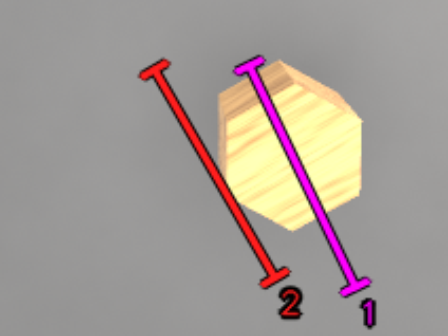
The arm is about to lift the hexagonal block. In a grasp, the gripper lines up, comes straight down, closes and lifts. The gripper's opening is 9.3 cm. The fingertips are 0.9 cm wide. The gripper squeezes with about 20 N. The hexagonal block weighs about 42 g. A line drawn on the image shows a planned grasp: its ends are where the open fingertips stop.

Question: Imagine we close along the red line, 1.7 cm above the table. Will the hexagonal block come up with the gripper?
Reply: No
